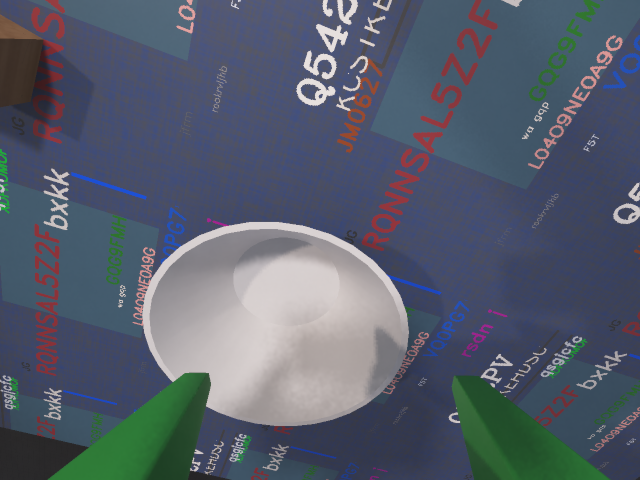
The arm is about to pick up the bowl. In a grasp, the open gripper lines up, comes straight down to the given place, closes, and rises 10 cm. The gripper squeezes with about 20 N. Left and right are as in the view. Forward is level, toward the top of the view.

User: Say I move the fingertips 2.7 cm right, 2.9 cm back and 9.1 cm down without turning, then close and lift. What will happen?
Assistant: It swings in the fingers, since they grip too far from its center of mass.

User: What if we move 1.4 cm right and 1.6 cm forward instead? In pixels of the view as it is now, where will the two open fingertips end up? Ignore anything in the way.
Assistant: (256, 332) and (521, 334)

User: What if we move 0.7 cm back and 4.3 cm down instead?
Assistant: (245, 300) and (415, 301)

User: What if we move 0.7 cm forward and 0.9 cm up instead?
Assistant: (194, 388) and (469, 391)

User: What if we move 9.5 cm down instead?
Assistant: (266, 224) and (395, 224)
